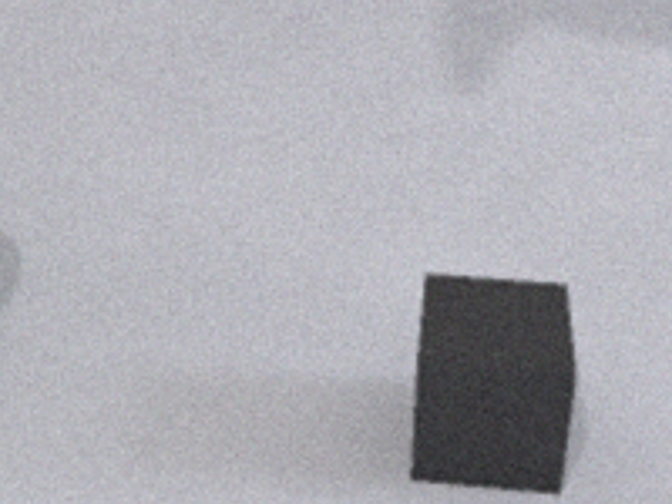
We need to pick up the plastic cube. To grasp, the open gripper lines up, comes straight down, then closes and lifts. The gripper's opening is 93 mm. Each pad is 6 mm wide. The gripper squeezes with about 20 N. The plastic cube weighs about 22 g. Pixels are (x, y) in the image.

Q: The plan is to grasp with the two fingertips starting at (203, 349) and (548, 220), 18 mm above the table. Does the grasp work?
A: No
